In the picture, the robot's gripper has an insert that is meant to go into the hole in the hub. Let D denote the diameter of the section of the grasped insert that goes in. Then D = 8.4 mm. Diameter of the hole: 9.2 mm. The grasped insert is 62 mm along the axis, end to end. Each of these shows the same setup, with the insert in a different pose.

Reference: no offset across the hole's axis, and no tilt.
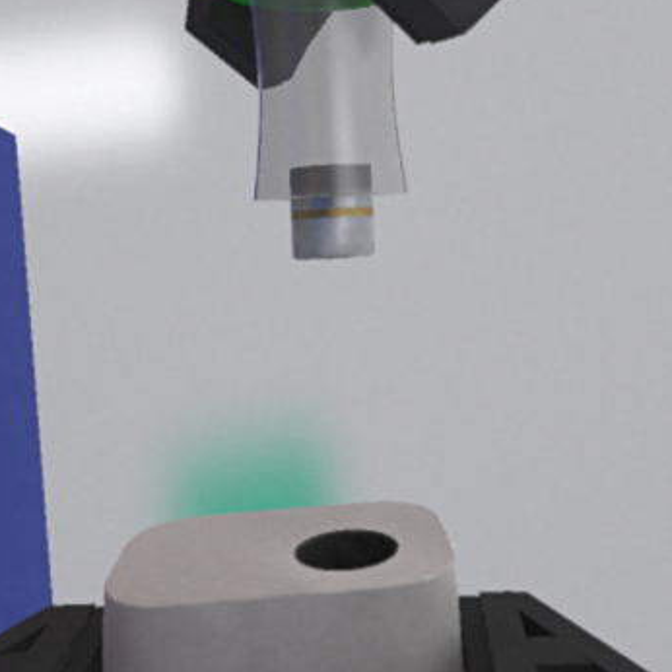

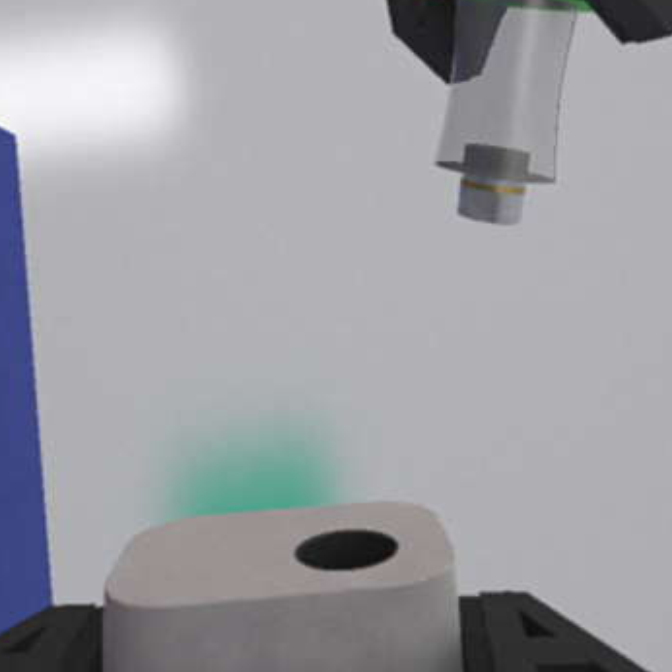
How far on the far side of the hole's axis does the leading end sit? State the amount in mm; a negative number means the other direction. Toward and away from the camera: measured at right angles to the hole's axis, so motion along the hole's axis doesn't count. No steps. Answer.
23.7
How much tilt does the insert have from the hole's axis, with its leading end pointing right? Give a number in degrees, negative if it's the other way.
-11
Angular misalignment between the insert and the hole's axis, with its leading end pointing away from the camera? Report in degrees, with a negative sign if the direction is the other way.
10
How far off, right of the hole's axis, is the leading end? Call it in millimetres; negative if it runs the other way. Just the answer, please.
17.6
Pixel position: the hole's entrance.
(346, 549)

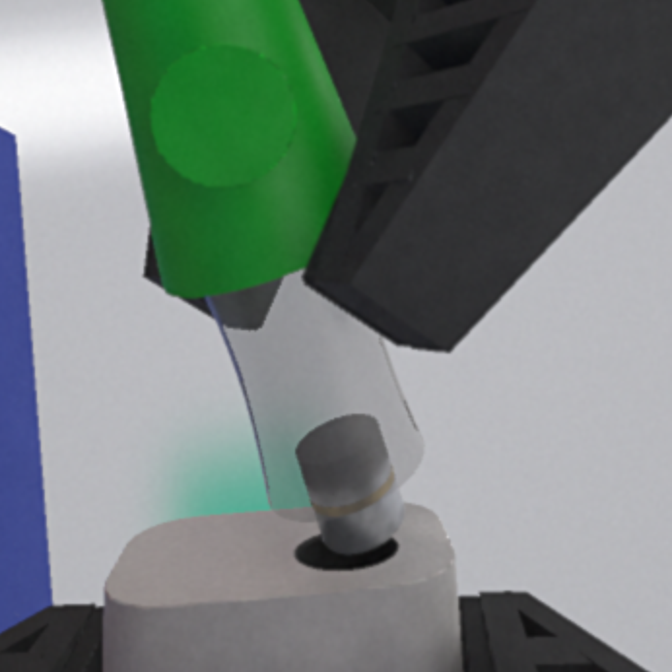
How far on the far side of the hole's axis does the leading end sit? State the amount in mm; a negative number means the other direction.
1.5
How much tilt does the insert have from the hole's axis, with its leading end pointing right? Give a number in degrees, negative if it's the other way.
15
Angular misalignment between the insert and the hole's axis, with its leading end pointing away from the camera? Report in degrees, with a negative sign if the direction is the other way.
13
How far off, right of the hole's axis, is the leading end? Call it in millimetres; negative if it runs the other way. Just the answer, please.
1.8
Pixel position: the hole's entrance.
(346, 549)

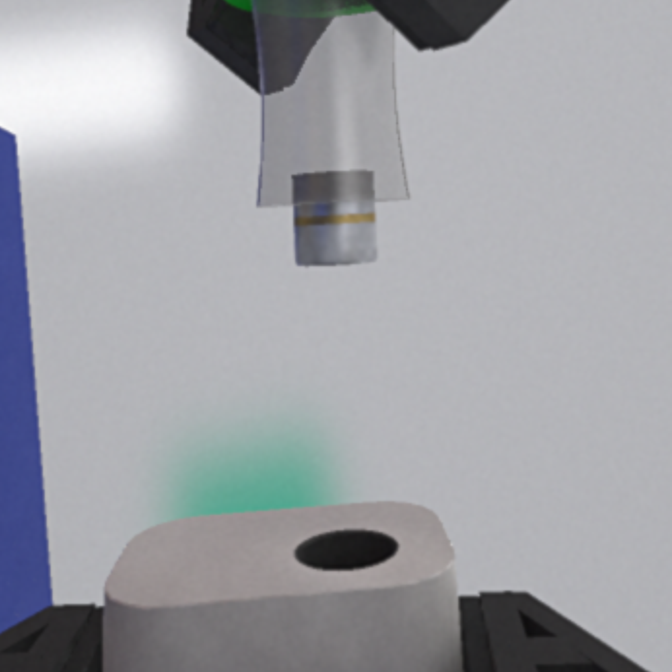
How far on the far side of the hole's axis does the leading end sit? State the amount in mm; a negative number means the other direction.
0.2
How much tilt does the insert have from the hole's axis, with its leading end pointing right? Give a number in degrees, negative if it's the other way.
0
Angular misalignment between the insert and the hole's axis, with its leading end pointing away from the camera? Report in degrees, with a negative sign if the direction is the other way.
0
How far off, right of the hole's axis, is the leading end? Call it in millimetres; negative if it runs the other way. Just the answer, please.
0.2
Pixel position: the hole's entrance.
(346, 549)

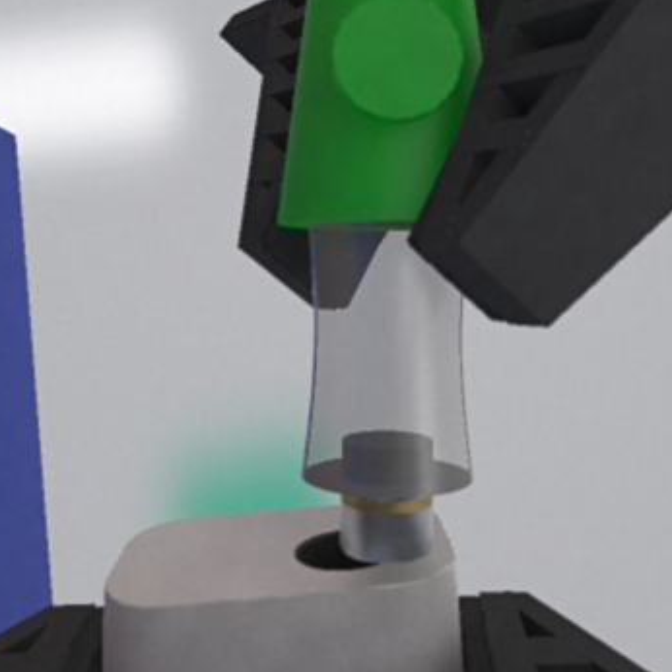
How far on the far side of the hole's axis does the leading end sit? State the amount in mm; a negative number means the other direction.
-4.1
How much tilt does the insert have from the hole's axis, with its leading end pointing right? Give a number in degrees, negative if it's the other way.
-4
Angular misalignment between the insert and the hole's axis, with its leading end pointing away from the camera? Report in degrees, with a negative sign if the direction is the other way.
-3
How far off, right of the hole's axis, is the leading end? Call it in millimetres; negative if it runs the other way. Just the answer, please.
3.7
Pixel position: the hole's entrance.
(346, 549)

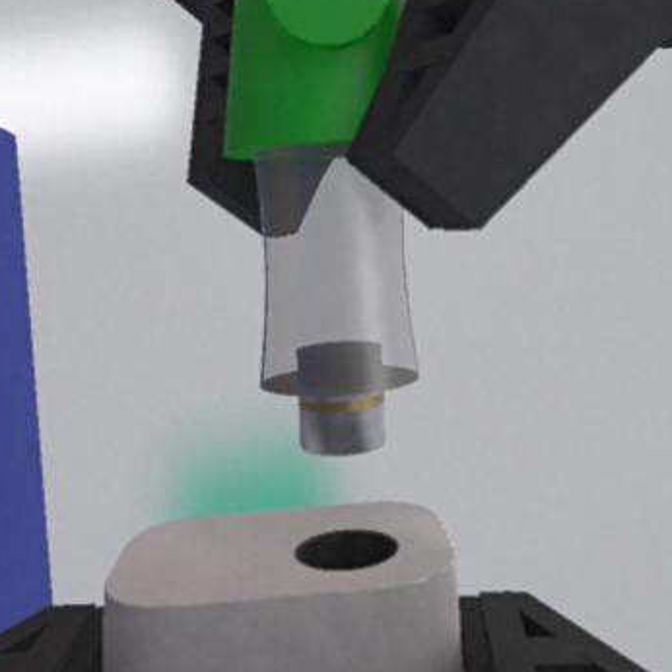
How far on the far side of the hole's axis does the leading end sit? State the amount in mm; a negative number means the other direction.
0.1
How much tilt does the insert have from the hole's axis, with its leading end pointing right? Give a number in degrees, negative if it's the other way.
0
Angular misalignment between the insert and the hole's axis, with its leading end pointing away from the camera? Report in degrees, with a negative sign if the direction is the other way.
0
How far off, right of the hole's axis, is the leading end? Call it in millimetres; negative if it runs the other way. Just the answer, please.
0.1
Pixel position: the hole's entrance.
(346, 549)

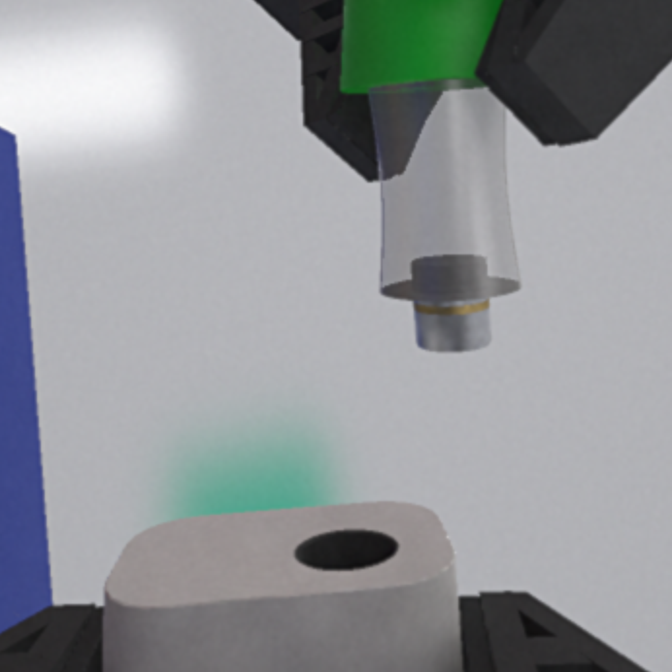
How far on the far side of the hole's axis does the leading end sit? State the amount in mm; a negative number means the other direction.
9.6
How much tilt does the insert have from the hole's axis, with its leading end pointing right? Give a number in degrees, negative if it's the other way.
0
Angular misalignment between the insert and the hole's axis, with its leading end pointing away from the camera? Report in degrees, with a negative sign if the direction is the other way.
5
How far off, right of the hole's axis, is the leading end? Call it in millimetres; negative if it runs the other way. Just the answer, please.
12.0
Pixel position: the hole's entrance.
(346, 549)
